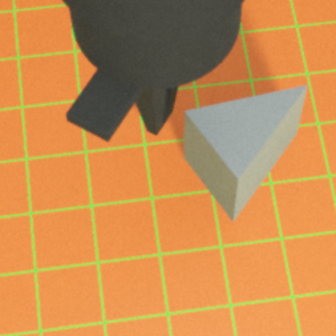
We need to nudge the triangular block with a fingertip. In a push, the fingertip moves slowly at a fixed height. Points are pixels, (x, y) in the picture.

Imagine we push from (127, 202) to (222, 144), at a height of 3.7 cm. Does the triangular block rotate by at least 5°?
No
